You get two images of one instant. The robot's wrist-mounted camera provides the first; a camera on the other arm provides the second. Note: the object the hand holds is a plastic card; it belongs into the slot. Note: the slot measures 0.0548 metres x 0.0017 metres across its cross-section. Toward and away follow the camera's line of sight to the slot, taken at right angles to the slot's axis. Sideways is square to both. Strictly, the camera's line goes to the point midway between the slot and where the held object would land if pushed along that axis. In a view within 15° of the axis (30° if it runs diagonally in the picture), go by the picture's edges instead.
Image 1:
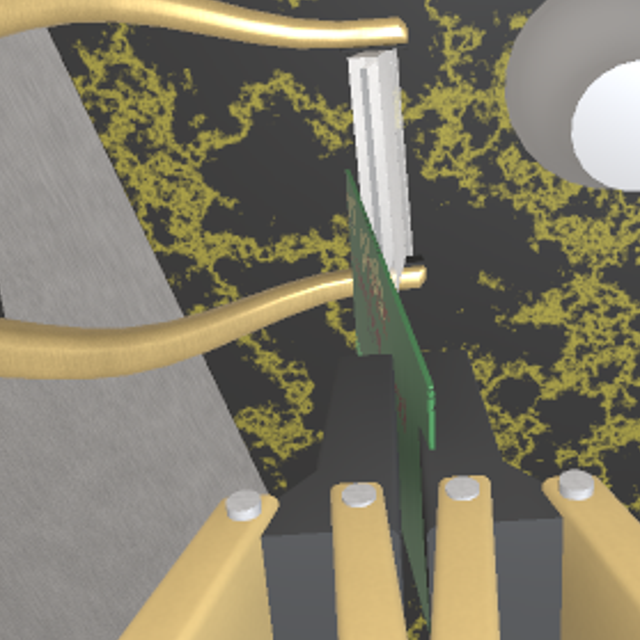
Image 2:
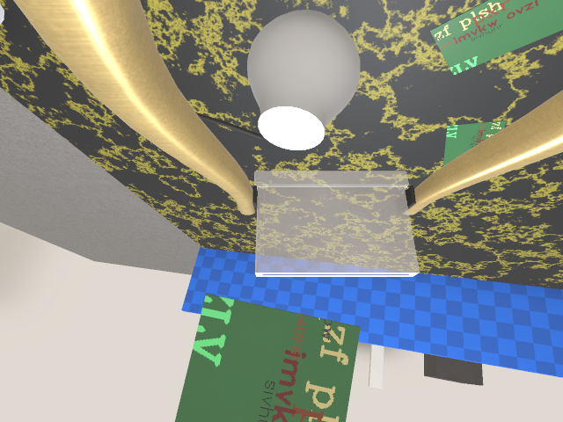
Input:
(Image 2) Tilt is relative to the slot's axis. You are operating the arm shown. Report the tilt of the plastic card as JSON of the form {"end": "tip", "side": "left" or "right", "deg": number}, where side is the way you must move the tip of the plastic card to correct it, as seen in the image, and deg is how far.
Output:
{"end": "tip", "side": "left", "deg": 13}
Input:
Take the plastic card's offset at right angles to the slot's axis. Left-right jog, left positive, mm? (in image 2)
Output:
-19.4 mm
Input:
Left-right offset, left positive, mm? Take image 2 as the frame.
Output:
19.4 mm
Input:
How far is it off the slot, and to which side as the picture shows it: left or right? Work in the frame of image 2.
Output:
19.4 mm to the left
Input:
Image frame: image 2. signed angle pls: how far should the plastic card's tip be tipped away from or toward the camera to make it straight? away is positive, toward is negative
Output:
+13°
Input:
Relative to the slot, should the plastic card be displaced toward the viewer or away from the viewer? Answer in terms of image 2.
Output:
Away from the viewer
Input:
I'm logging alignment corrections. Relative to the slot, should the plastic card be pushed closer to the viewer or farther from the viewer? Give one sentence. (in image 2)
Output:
It should be pushed farther from the viewer.
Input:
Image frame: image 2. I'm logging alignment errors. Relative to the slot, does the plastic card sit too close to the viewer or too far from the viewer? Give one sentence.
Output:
It sits too close to the viewer.
